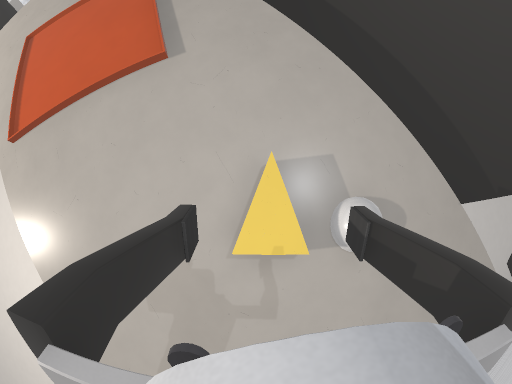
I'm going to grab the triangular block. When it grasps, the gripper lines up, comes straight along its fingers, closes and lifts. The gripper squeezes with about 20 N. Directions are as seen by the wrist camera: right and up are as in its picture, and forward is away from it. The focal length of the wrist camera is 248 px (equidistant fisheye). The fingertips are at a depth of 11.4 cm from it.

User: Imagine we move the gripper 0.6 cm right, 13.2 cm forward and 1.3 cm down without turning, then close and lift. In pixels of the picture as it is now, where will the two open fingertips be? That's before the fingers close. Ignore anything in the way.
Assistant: (234, 219) and (306, 220)

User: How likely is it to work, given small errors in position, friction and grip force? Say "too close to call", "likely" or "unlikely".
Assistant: likely
